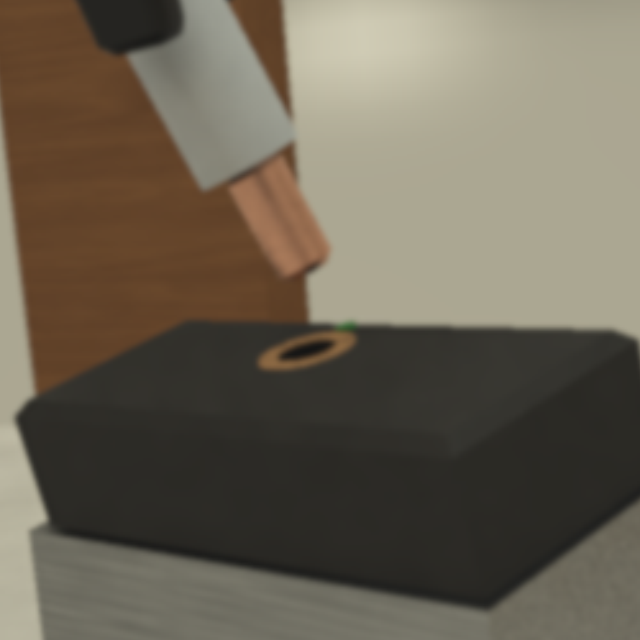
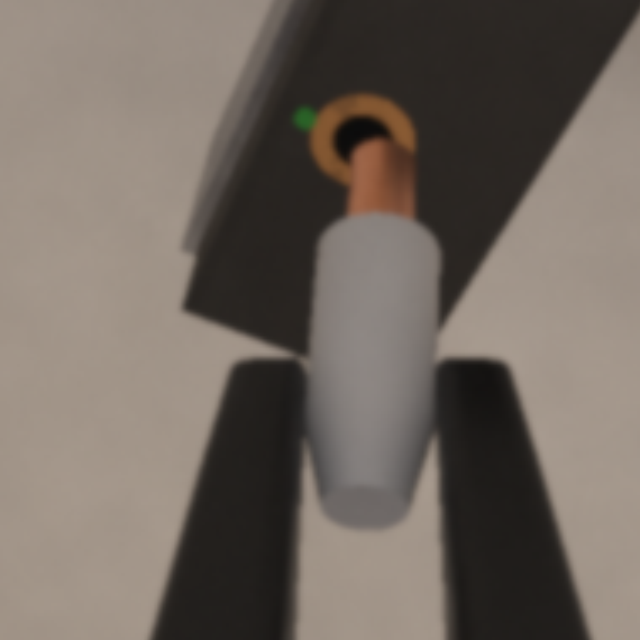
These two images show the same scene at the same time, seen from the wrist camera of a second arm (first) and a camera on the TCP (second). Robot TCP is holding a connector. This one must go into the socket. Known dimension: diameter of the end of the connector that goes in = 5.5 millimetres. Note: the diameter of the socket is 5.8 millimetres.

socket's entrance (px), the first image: (306, 350)
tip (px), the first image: (309, 270)
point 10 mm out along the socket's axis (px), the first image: (280, 249)
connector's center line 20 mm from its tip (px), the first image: (200, 71)
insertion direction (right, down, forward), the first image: [0.26, 0.89, 0.37]
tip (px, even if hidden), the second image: (384, 155)
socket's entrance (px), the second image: (362, 141)
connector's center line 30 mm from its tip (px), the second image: (367, 451)
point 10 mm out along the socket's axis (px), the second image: (355, 199)
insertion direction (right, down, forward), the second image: [0.06, -0.63, 0.78]
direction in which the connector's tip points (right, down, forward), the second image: [0.05, -0.81, 0.58]
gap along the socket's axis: 8.2 mm
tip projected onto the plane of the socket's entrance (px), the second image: (388, 110)
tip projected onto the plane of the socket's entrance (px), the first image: (331, 354)
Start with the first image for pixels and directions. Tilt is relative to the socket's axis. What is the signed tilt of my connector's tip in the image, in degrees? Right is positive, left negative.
14°
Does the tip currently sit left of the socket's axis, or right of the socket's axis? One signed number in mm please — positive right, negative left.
+2.1
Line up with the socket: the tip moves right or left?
left
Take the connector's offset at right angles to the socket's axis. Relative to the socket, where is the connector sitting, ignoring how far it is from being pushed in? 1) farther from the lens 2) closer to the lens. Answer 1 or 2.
2
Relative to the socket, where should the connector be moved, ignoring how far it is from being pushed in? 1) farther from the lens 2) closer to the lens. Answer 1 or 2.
1
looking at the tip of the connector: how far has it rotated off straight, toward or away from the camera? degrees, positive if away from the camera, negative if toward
-6°
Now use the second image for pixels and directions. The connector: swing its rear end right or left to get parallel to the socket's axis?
left
